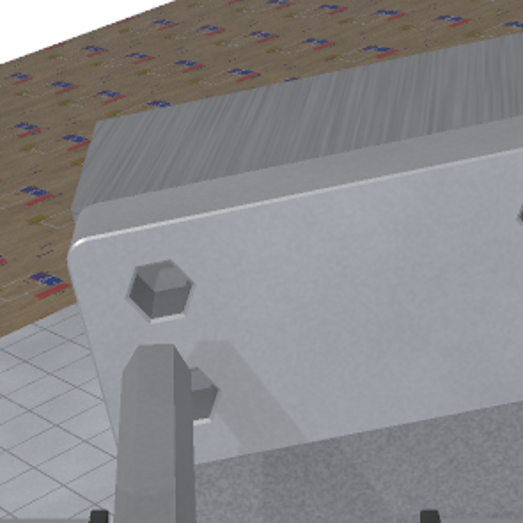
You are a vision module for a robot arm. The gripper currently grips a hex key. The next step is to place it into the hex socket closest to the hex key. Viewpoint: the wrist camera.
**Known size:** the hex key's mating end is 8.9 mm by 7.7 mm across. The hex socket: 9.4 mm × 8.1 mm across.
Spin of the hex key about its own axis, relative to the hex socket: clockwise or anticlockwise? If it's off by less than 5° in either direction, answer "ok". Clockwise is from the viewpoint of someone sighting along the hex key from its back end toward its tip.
Clockwise
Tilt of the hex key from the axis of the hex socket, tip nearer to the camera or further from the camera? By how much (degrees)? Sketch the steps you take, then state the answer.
Tip at (156, 369)
30 mm back along its center line: (155, 483)
If it were straight, that would be at (143, 485)
The difference has a component of 3.9 px nearer to the camera
At about 7.93 px/mm, that's 3.9 / 7.93 = 0.5 mm
Its back end leans asin(0.5 / 30) = 1° that way, so its tip points further from the camera
=> 1° further
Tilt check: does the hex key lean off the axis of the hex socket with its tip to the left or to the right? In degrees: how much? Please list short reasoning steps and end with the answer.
Tip at (156, 369)
30 mm back along its center line: (155, 483)
If it were straight, that would be at (143, 485)
The difference has a component of 11.7 px to the right
At about 8.93 px/mm, that's 11.7 / 8.93 = 1.3 mm
Its back end leans asin(1.3 / 30) = 2° that way, so its tip points to the left
=> 2° left
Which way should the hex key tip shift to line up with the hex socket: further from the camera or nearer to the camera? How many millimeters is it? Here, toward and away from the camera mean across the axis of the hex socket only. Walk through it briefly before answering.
Tip at (156, 369), hex socket at (160, 292)
Gap along the axis ≈ 25.4 mm
Pushed straight in, it lands at (165, 293)
Its miss has a component of 1.1 px further from the camera
Scale that way ≈ 6.42 px/mm
Offset = 1.1 / 6.42 = 0.2 mm
=> 0.2 mm nearer
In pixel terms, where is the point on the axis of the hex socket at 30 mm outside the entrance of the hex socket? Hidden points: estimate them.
(149, 383)
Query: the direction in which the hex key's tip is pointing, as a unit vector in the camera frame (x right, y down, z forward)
[-0.05, -0.30, 0.95]
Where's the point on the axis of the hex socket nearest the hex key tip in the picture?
(151, 368)
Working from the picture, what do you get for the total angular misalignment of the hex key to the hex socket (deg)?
3
